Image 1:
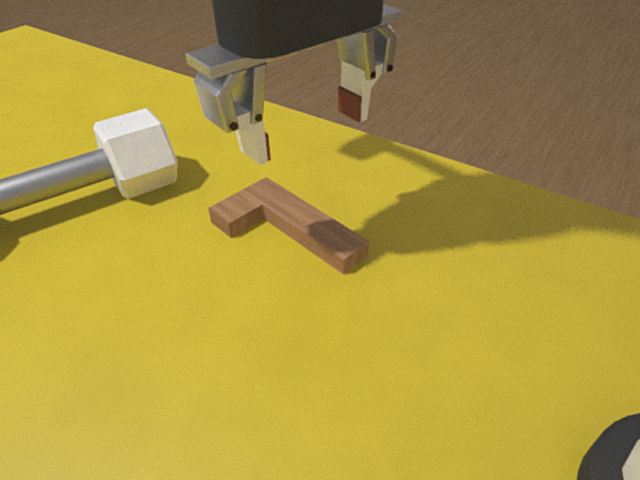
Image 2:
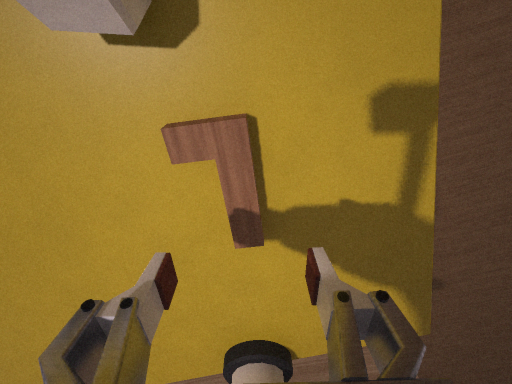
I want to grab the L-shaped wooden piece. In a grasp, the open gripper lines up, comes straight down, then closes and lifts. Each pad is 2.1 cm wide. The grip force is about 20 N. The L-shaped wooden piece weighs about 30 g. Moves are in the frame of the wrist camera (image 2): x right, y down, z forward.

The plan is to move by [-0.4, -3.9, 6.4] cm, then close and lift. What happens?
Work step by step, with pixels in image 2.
Open fingertips: [196, 192] and [283, 189]
Their height above the table: 0.6 cm
Way in: clear.
The fingers overlap it by 0.8 cm from their tips.
Width at the pads: 2.6 cm
Once gripped, the pads press on it head-on.
Weight: about 30 g
Center of mass: [230, 178], 1.4 cm horizontally from the middle of where it's gripped
The pads can hold that.
Answer: It's held firmly, and lifts cleanly.
